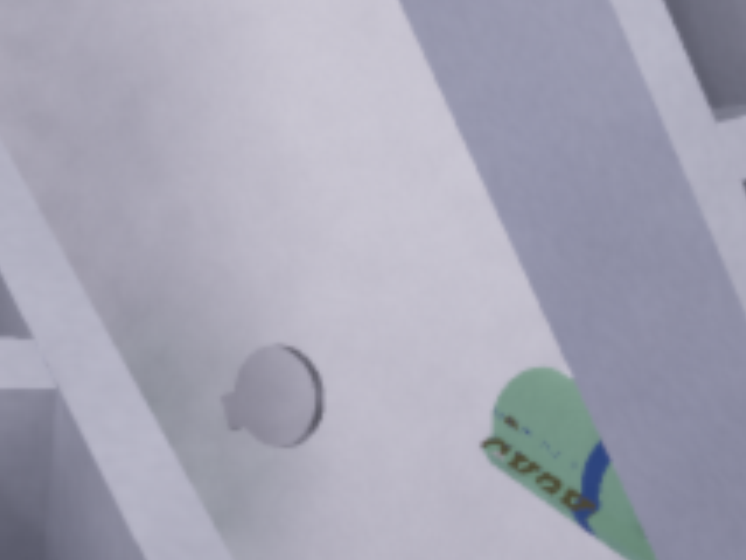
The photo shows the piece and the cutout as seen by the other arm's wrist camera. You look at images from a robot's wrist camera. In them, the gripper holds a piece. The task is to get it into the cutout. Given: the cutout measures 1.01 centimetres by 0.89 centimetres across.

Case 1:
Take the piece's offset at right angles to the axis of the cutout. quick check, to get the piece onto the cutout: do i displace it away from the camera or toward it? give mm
toward the camera, 8.0 mm
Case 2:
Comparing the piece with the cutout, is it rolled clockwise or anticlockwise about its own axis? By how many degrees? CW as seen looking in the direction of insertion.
anticlockwise, 25 deg
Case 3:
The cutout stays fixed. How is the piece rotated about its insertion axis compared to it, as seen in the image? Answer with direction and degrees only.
counterclockwise 25 degrees
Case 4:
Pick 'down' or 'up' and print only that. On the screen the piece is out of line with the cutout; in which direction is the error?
down
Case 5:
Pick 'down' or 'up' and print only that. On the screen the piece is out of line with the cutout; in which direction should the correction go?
up
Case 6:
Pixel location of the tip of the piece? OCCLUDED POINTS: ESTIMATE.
(534, 413)
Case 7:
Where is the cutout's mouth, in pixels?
(280, 396)
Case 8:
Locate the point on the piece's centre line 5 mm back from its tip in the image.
(574, 439)
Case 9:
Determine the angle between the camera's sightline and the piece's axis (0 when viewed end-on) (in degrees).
42 deg
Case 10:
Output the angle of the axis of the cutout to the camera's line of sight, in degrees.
30 deg
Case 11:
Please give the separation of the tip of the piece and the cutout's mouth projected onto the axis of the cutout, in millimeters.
24.8 mm
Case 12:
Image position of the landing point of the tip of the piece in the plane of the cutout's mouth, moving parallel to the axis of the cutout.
(361, 414)
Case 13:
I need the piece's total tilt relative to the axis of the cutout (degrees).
23 deg
